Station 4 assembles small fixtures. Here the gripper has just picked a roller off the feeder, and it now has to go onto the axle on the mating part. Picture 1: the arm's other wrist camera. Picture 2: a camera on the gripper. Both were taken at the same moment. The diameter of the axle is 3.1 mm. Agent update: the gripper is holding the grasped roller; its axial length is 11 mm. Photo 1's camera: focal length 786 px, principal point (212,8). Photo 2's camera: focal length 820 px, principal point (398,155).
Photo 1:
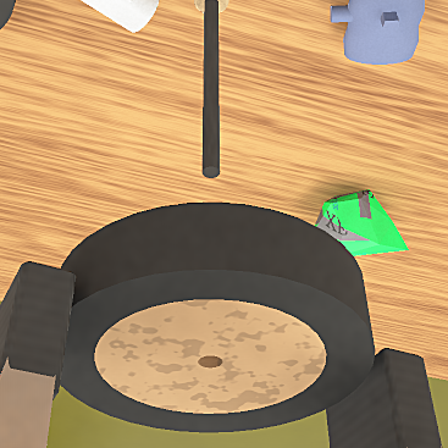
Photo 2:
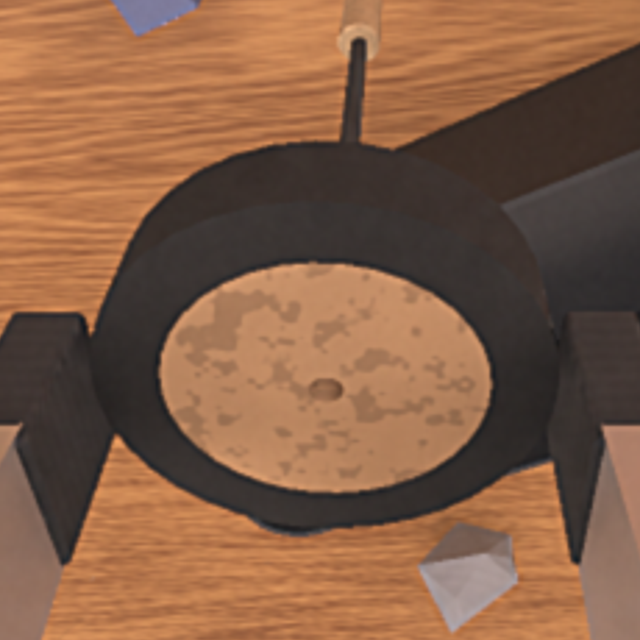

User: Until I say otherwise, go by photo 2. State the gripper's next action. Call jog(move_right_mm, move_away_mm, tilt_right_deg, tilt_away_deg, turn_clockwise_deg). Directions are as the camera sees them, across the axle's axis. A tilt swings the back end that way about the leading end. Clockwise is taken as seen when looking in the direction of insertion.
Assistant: jog(0.0, 0.1, 0, 0, 0)
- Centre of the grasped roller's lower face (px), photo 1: (210,292)
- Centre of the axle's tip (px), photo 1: (211,172)
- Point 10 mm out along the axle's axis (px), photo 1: (211,221)
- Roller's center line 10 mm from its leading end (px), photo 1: (210,357)
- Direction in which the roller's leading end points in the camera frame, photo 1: [0.00, -0.63, 0.77]
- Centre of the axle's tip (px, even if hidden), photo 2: (344,194)
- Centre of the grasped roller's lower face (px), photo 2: (333,314)
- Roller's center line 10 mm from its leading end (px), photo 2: (326,385)
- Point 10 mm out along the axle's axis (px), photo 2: (340,242)
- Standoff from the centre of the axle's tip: 22.8 mm
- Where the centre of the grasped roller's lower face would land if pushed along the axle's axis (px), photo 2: (345,194)
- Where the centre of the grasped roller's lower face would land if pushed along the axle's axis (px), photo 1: (210,172)
